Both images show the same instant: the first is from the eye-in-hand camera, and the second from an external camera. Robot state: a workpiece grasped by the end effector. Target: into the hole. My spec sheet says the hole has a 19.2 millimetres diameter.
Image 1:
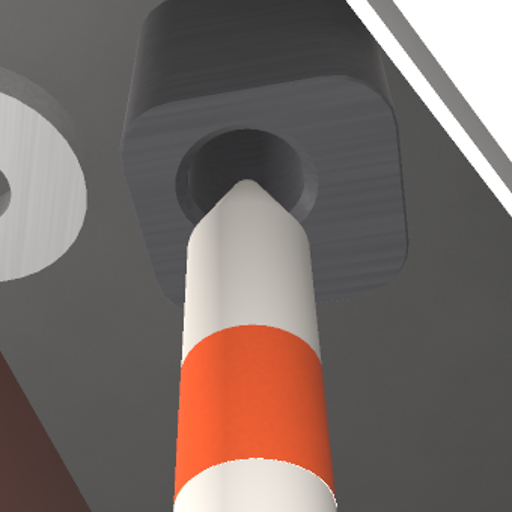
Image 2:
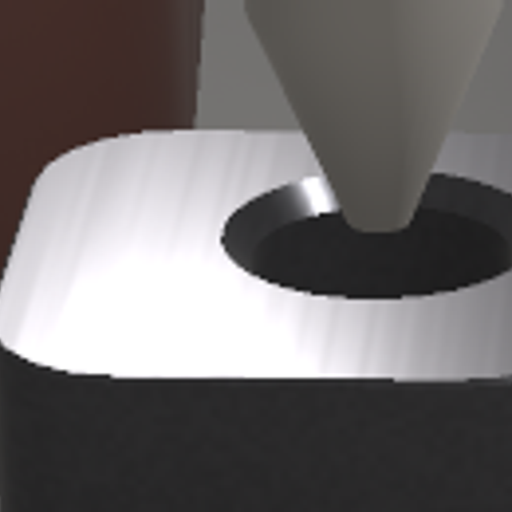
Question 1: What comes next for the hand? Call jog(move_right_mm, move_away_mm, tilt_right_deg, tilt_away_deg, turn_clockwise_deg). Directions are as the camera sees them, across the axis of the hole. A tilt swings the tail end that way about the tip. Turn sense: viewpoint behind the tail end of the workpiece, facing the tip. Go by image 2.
jog(0.2, 0.0, 0, 0, 0)
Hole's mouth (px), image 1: (246, 187)
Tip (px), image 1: (246, 191)
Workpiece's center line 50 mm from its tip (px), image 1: (252, 417)
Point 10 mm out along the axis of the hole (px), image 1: (247, 222)
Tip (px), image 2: (379, 220)
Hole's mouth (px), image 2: (381, 233)
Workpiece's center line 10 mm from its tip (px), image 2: (375, 90)
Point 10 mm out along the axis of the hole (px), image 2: (378, 103)
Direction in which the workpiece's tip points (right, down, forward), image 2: [0.03, 0.85, 0.52]
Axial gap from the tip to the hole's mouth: 1 mm
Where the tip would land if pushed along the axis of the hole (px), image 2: (379, 233)
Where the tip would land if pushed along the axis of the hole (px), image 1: (246, 187)
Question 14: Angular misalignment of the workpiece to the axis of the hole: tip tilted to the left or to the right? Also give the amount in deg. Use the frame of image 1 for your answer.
0 degrees
